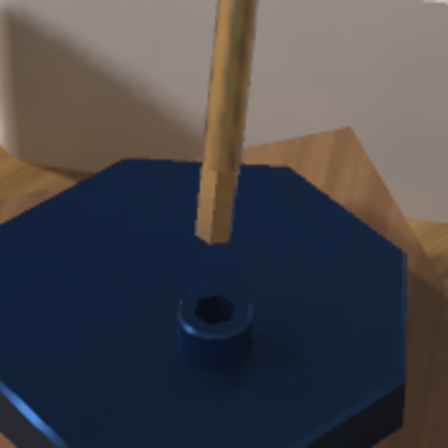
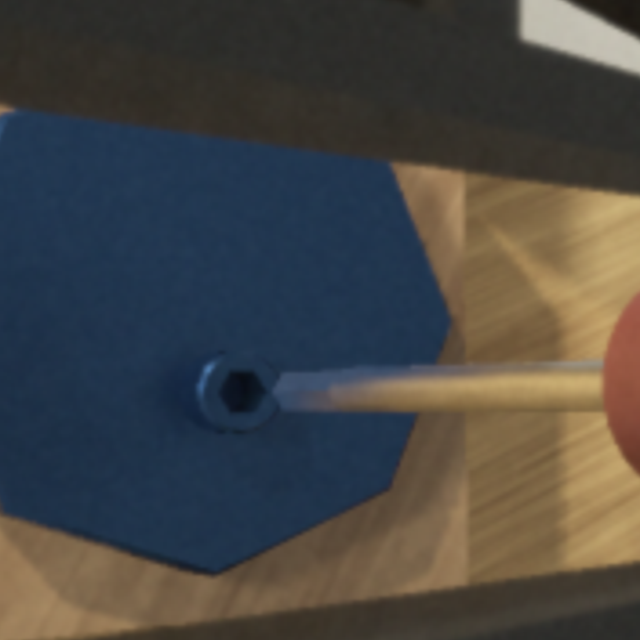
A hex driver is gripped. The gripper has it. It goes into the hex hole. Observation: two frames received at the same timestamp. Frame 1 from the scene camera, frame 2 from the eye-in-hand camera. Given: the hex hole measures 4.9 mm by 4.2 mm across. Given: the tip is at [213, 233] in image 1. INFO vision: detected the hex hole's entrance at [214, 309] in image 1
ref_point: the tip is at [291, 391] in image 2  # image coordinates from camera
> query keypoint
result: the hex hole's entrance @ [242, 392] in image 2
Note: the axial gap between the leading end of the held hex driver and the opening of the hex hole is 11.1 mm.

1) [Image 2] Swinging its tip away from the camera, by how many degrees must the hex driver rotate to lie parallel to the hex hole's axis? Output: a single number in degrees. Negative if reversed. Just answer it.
6
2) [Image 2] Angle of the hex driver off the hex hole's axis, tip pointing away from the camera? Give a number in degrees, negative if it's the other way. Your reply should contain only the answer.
-6
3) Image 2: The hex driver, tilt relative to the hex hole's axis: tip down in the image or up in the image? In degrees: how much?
1 deg down
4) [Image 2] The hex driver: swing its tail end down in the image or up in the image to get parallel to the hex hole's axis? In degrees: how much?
1 deg down
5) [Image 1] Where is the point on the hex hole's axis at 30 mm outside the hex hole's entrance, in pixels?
[211, 95]
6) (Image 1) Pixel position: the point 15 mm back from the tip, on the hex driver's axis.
[225, 121]
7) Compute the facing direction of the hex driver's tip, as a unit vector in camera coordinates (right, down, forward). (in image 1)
[-0.04, 0.84, 0.54]
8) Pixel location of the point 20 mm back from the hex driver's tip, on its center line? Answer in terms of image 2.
[413, 389]
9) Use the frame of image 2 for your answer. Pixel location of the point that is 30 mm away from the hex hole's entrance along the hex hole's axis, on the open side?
[386, 392]
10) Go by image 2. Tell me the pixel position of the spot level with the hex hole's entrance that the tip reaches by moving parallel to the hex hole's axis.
[242, 391]
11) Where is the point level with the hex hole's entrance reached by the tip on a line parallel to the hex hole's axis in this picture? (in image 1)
[214, 309]
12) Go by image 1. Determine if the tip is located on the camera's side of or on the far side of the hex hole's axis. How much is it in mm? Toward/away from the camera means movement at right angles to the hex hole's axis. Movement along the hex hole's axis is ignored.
0.1 mm to the far side
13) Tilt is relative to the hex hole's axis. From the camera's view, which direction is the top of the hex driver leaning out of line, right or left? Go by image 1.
Right
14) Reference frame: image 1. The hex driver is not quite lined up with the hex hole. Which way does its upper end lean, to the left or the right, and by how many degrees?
To the right, 5°
